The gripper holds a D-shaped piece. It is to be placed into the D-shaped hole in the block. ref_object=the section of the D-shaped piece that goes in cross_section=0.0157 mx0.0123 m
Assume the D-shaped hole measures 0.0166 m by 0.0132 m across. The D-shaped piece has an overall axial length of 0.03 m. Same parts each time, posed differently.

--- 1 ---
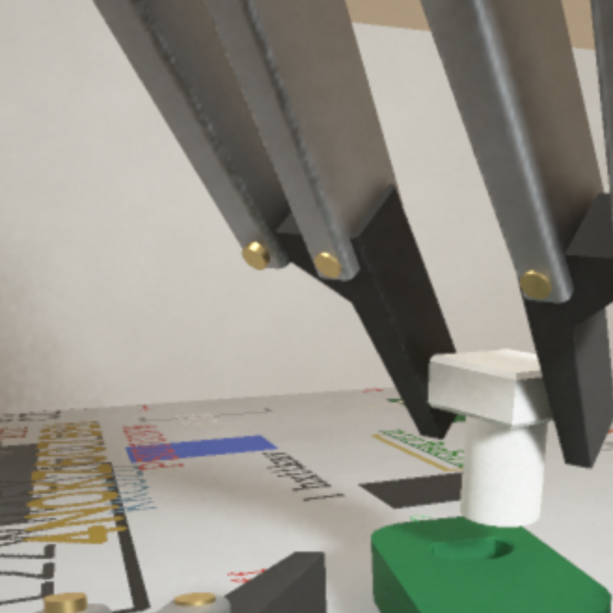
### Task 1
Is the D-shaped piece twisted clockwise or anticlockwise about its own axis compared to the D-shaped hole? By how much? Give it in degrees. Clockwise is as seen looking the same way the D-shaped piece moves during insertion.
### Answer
Anticlockwise, 28.1°
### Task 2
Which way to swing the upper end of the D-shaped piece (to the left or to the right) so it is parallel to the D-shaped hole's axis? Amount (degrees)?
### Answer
Left, 4.6°
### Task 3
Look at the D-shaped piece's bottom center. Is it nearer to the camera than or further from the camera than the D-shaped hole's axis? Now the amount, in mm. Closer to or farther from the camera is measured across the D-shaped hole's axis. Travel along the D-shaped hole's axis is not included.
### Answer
Nearer, 4.9 mm
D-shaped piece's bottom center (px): (499, 512)

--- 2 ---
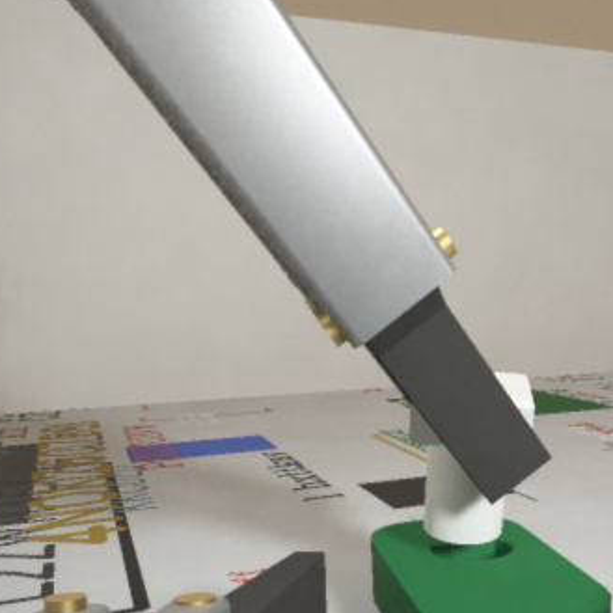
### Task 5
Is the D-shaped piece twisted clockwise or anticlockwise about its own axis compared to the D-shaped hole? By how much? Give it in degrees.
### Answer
Clockwise, 17.7°
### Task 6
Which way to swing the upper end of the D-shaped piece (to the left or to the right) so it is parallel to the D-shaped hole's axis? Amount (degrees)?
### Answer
Left, 4.9°
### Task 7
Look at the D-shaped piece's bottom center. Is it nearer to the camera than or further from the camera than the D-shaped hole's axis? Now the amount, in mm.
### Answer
Nearer, 0.6 mm
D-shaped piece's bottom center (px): (462, 527)

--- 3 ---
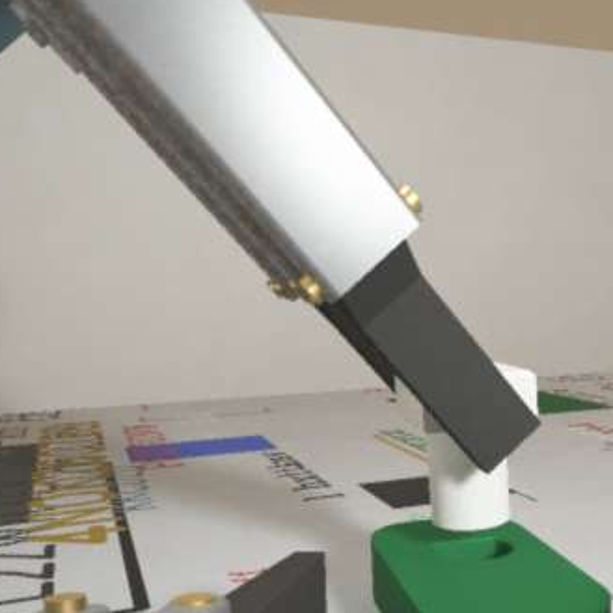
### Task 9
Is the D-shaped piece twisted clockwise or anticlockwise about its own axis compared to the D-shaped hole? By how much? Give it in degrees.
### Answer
0.0°
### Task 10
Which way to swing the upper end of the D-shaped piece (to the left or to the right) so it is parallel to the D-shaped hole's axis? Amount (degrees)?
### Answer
Right, 2.6°
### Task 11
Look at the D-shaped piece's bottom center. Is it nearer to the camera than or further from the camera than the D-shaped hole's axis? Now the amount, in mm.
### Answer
Further, 0.4 mm
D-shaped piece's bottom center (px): (470, 518)

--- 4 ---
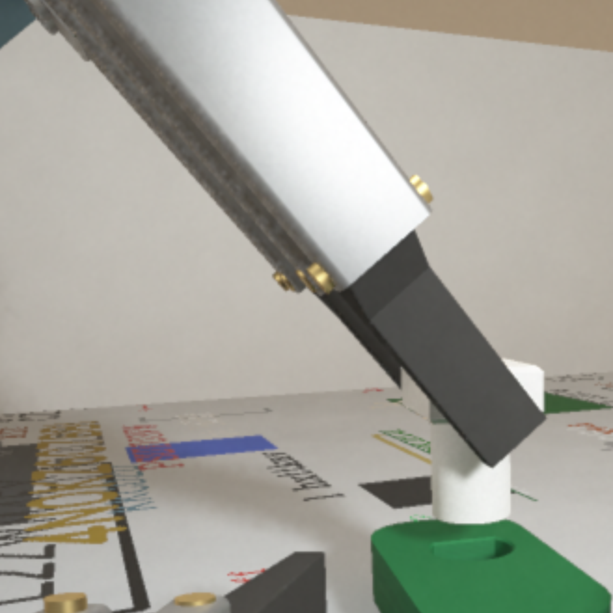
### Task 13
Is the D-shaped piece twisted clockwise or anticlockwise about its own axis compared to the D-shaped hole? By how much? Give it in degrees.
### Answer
0.0°
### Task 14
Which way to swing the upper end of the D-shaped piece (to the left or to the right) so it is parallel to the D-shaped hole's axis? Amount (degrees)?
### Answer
0.0°
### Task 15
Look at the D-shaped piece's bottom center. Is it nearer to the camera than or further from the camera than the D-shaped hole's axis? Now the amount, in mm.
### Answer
0.0 mm
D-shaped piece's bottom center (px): (471, 513)
